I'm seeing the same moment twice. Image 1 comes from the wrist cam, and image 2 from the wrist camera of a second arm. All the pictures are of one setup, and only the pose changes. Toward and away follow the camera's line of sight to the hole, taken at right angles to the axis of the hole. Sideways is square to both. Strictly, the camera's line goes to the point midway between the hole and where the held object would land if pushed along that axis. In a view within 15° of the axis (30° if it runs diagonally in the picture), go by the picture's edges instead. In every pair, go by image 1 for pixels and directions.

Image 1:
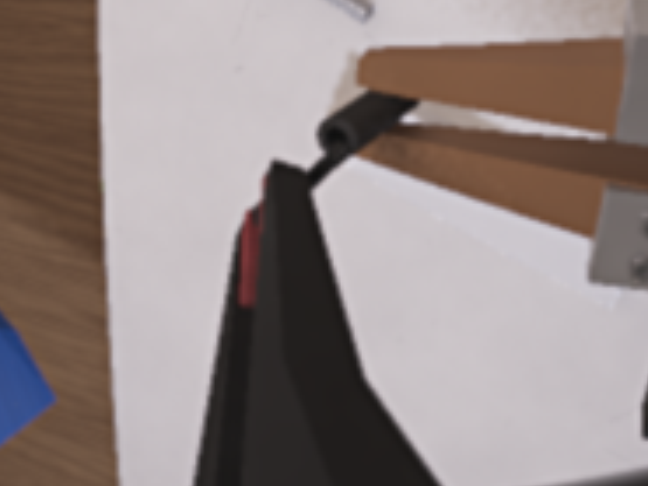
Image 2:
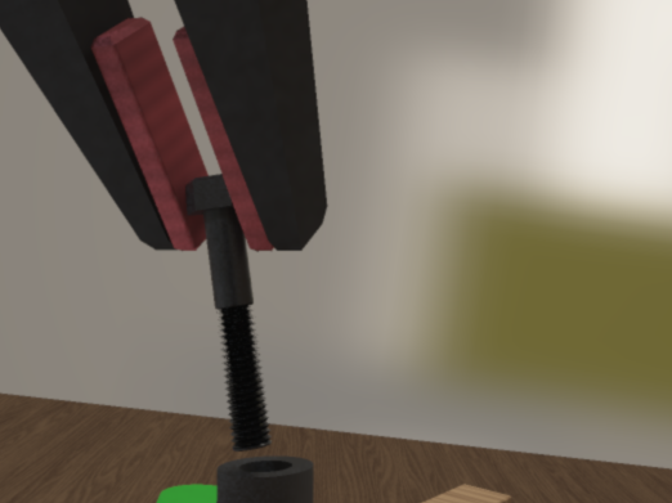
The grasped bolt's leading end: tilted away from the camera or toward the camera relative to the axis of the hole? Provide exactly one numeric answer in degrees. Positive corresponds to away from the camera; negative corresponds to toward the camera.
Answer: -6.9
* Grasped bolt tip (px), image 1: x=342, y=150
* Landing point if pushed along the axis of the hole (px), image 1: x=348, y=146
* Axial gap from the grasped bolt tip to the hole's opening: 1.9 mm

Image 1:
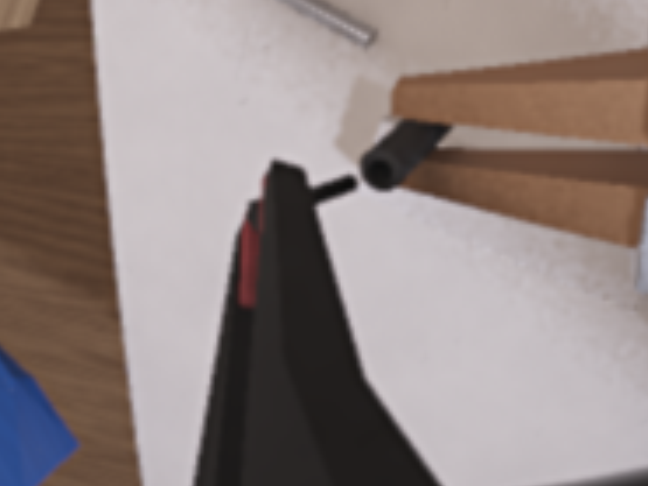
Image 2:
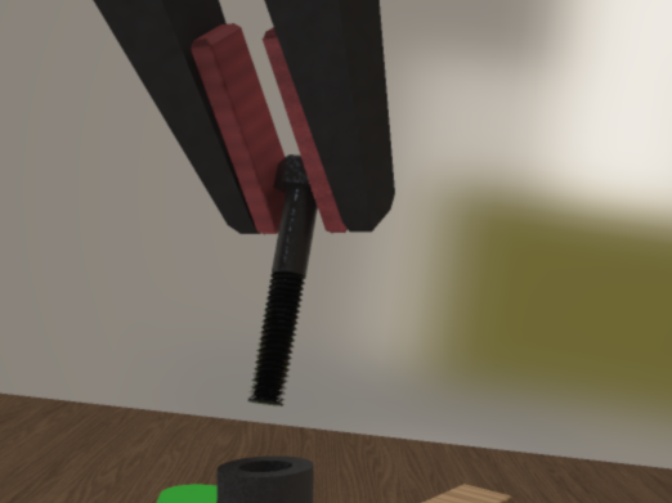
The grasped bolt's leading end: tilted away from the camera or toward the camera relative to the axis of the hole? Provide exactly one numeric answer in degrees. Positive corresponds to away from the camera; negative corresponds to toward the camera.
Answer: -3.0
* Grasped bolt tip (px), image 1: x=351, y=182
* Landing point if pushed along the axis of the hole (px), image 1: x=363, y=171
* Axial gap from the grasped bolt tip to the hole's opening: 4.3 mm

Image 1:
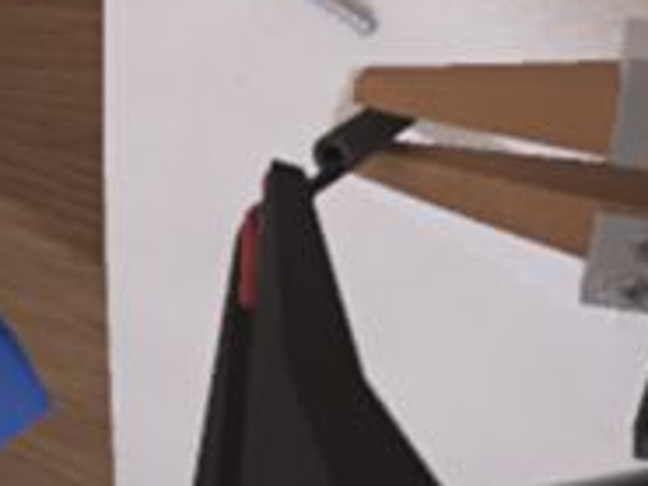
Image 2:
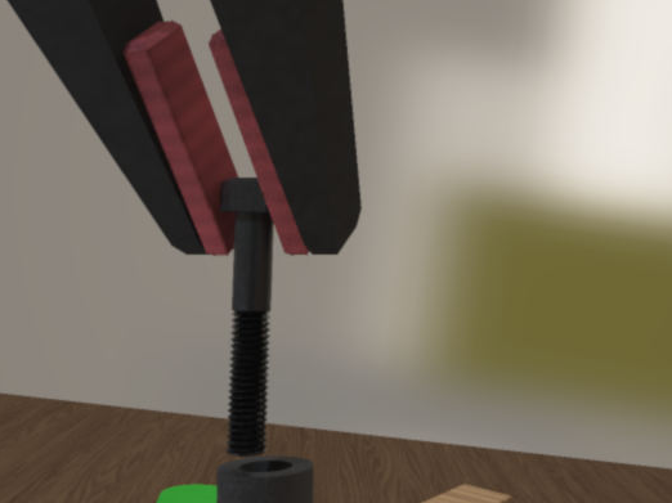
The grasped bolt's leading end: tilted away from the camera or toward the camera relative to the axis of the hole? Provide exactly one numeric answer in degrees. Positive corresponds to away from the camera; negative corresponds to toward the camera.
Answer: +1.2
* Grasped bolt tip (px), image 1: x=338, y=169
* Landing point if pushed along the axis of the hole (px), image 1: x=342, y=166
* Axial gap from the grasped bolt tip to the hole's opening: 1.5 mm
